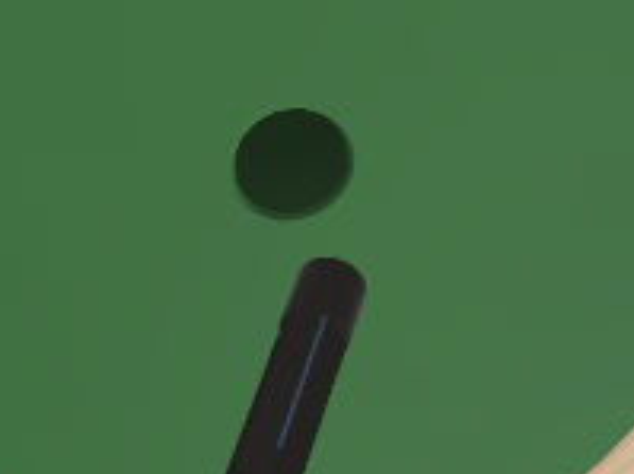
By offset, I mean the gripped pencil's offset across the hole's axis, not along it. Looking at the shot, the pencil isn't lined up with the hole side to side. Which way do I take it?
Left
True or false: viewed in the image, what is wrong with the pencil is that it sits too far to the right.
True
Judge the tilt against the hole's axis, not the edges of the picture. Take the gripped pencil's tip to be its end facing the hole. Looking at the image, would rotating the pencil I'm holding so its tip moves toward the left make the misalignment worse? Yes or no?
No
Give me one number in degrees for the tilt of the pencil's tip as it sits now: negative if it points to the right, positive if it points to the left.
-18°
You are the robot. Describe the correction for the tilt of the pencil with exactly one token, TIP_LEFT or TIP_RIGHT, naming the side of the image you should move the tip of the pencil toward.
TIP_LEFT
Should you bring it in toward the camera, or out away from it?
Out away from it
